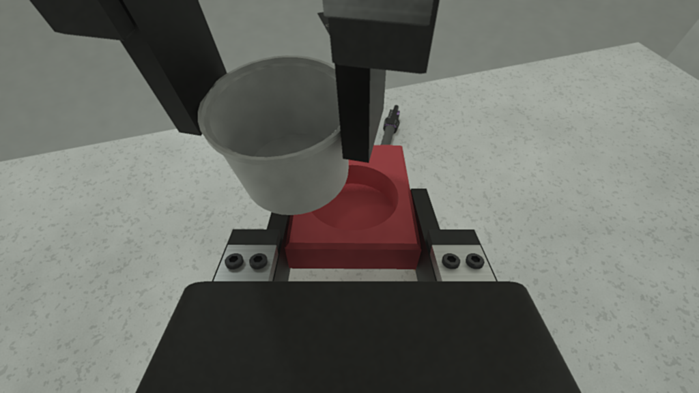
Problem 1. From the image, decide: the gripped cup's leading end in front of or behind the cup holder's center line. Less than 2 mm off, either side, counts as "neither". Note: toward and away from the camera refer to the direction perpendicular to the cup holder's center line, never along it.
In front
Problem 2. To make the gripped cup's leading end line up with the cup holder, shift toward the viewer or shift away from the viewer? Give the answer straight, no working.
Away
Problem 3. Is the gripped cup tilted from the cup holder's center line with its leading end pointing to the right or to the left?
Right
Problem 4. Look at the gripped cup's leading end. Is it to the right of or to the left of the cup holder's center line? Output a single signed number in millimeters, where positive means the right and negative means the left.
-22.0
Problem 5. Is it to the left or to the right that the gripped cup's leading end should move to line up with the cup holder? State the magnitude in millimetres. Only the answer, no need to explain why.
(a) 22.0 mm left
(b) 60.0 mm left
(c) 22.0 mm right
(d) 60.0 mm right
c
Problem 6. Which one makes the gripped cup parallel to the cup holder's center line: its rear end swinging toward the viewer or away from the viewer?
Away
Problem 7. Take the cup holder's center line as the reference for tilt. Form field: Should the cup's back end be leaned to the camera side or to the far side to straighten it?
The back end should be leaned 10° to the far side.
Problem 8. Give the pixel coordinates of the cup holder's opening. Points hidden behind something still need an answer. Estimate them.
(352,194)
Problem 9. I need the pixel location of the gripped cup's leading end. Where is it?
(296,170)
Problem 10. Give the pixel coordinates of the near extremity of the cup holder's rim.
(357,230)
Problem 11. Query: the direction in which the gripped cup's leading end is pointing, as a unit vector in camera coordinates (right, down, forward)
[0.04, 0.57, 0.82]
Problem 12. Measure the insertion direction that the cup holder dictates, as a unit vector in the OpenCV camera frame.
[-0.01, 0.70, 0.71]
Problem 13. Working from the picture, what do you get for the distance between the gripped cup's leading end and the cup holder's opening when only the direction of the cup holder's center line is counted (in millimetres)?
25.6
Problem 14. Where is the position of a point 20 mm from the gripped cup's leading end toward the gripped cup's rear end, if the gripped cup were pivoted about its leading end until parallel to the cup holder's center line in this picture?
(289,123)
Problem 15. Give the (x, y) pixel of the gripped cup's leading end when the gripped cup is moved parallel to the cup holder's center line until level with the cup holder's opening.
(303,216)
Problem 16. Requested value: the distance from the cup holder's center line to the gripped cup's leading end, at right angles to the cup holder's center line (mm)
24.9
